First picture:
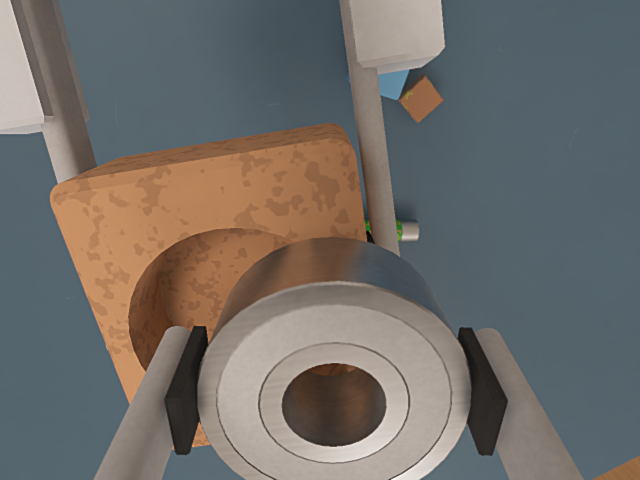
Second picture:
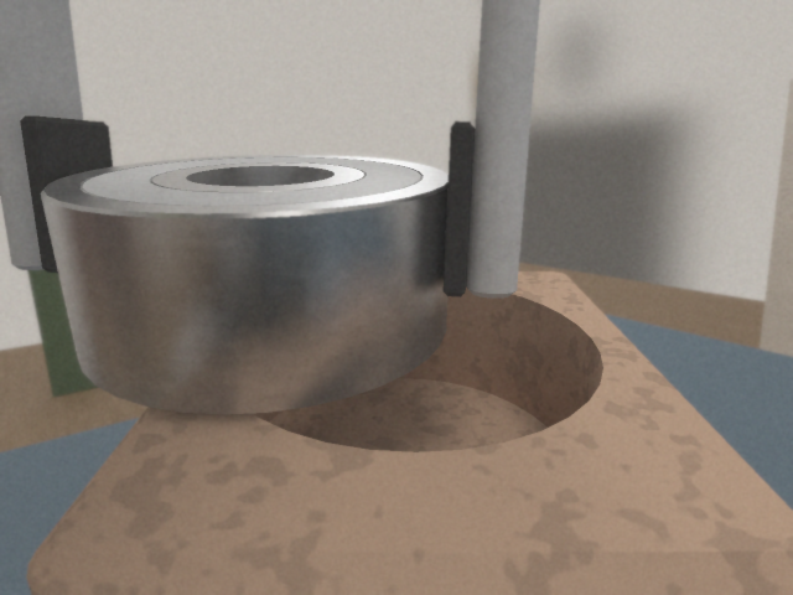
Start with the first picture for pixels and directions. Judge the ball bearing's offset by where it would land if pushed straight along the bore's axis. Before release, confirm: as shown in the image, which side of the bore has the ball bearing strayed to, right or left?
Right
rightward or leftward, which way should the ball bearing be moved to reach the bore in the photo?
leftward
